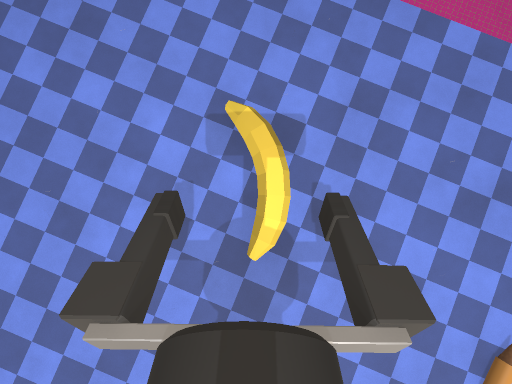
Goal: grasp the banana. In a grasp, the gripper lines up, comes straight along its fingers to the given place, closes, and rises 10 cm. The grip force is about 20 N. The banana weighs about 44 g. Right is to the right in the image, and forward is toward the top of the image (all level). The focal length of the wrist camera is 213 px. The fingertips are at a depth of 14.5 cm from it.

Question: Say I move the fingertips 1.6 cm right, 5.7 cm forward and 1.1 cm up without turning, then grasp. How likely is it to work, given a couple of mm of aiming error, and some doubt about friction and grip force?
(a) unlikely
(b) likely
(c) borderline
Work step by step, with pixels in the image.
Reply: Open fingertips: (202, 115) and (349, 118)
Their height above the table: 4.6 cm
Way in: clear.
Between the pads: nothing. They close 2.2 cm to the side of it.
Answer: a

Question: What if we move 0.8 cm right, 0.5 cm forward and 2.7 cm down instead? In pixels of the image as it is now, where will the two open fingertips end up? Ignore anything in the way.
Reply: (204, 197) and (321, 199)

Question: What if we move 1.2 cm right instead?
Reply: (199, 203) and (338, 205)

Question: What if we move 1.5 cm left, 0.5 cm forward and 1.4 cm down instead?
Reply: (169, 196) and (296, 198)
